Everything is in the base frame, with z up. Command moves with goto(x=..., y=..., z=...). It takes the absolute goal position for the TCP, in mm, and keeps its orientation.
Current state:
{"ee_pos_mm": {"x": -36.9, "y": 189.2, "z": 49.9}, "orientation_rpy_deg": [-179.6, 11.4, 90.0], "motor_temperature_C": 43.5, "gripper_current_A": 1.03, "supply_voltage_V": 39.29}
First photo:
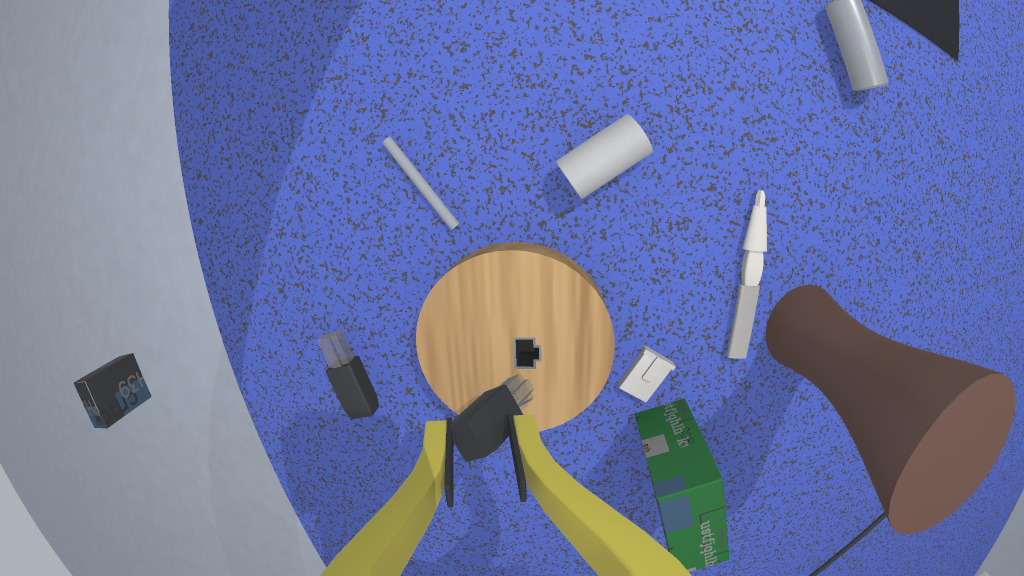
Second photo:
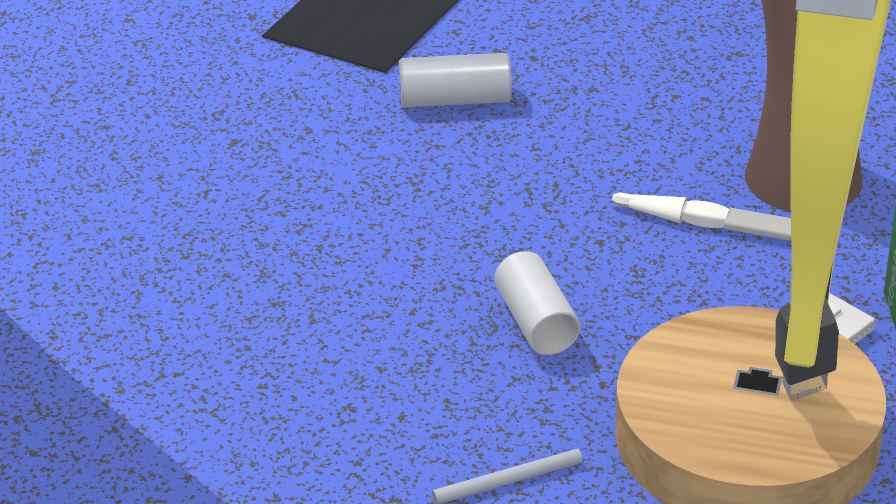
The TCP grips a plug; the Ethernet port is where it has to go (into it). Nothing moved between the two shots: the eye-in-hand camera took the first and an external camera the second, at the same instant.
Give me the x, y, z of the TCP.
{"x": -36.9, "y": 189.2, "z": 49.9}
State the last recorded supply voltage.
39.29 V
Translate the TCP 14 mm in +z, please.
goto(x=-36.9, y=189.2, z=63.9)
